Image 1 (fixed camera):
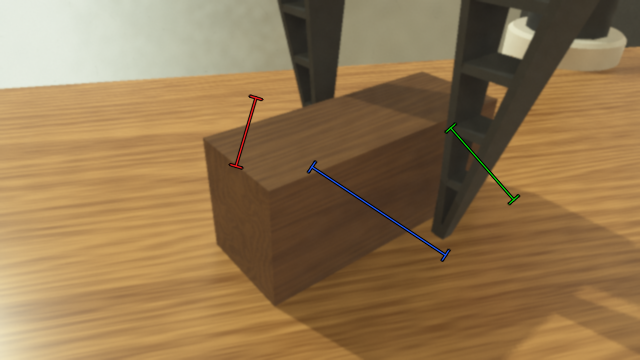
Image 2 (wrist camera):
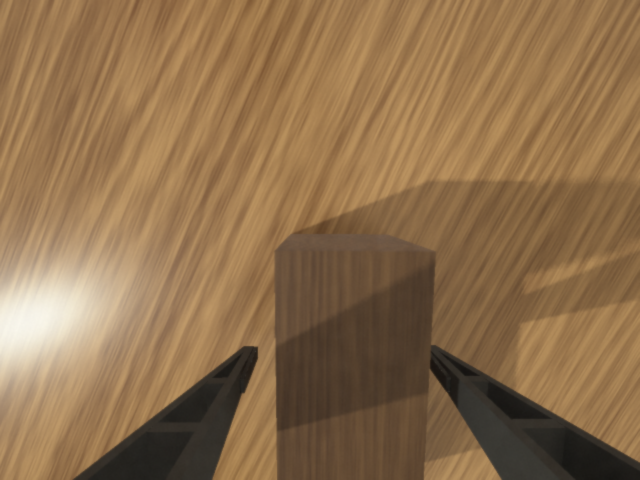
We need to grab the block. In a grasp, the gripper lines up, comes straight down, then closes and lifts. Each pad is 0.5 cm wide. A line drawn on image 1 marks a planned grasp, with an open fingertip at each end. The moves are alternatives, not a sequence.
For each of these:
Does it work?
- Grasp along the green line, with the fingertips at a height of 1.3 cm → No.
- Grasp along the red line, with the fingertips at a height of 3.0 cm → No.
